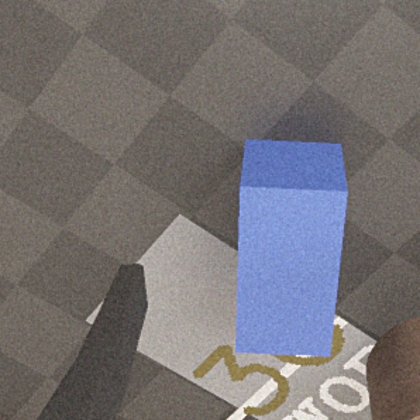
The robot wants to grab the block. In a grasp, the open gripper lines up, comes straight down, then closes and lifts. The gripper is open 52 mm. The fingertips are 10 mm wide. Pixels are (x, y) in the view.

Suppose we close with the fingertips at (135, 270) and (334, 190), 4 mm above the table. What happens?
A finger hits the block on the way in.
